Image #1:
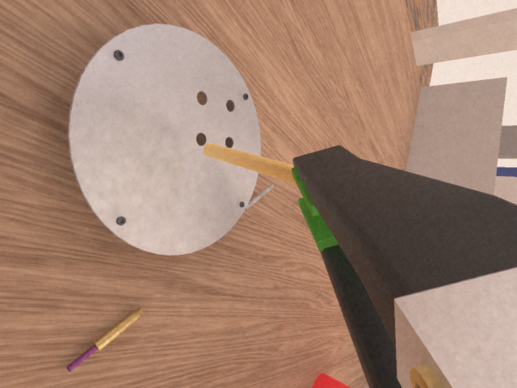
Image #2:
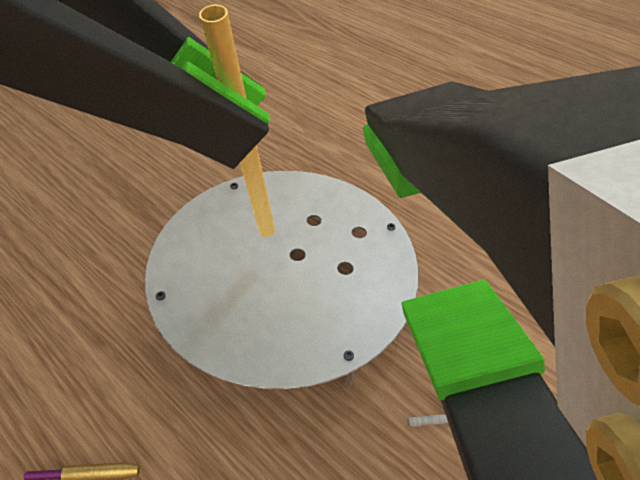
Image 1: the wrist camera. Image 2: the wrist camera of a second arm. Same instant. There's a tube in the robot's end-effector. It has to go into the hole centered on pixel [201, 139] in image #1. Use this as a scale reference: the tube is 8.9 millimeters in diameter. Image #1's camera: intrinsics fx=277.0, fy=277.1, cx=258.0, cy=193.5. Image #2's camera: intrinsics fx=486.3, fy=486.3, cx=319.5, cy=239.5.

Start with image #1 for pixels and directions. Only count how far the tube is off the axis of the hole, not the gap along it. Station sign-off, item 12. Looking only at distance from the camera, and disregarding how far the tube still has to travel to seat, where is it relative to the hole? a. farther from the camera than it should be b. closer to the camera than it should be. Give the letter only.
b
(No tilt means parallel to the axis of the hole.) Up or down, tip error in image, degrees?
Up 11°
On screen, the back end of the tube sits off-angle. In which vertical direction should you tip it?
Up
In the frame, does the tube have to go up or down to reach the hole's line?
It has to go up in the frame.
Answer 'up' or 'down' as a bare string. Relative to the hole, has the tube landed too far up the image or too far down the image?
down
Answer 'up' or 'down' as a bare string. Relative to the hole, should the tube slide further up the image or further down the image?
up
